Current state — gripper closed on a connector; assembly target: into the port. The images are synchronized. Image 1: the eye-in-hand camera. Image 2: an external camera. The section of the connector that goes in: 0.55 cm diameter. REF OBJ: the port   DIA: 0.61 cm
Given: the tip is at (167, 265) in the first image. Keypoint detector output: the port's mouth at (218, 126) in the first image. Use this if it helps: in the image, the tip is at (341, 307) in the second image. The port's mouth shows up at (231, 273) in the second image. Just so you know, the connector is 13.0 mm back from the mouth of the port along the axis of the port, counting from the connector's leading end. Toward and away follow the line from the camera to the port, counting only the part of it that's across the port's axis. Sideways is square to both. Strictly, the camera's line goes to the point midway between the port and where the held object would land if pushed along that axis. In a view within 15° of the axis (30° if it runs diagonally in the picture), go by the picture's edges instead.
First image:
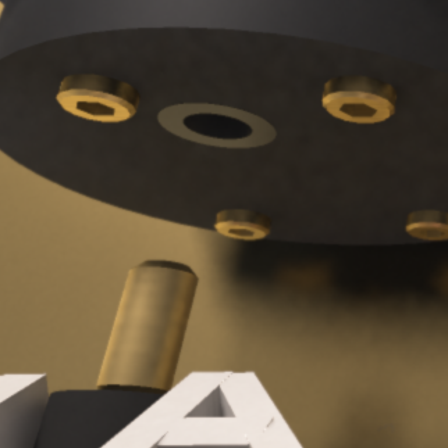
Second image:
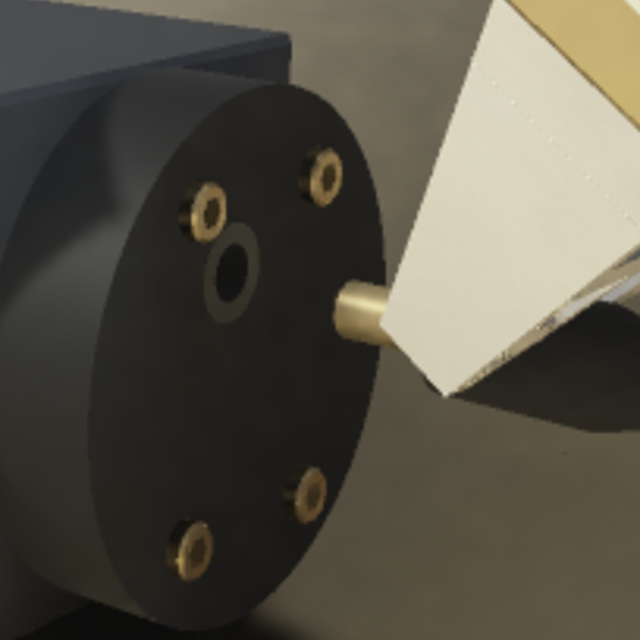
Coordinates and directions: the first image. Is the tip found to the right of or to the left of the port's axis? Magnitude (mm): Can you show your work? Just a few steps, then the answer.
Tip at (167, 265), port at (218, 126)
Gap along the axis ≈ 13.0 mm
Pushed straight in, it lands at (201, 127)
Its miss has a component of 15.7 px to the left
Scale that way ≈ 11.66 px/mm
Offset = 15.7 / 11.66 = 1.3 mm
Answer: left, 1.3 mm

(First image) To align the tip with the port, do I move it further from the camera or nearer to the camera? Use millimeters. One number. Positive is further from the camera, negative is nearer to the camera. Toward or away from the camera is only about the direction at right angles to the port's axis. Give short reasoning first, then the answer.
The first image: tip at (167, 265), port at (218, 126)
The second image: tip at (341, 307), port at (231, 273)
Let g be the gap along the axis, d the offset away from the first image's camera, and s the offset to the right in the first image
s ≈ -1.3 mm
In the first image it looks 12.5 mm out along the axis: 0.93 g + 0.37 d = 12.5
In the second image it looks 0.9 mm across the axis (down is positive): 0.99 d + 0.15 s = 0.9
Solving: g = 13.0 mm, d = 1.1 mm
Answer: -1.1

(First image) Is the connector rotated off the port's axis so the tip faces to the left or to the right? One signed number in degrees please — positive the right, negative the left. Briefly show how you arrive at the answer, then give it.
Tip at (167, 265)
10 mm back along its center line: (134, 387)
If it were straight, that would be at (136, 387)
The difference has a component of 2.1 px to the left
At about 13.61 px/mm, that's 2.1 / 13.61 = 0.2 mm
Its back end leans asin(0.2 / 10) = 1° that way, so its tip points to the right
Answer: +1
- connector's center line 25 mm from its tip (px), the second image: (600, 367)
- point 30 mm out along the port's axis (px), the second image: (522, 338)
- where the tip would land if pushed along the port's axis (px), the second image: (222, 279)
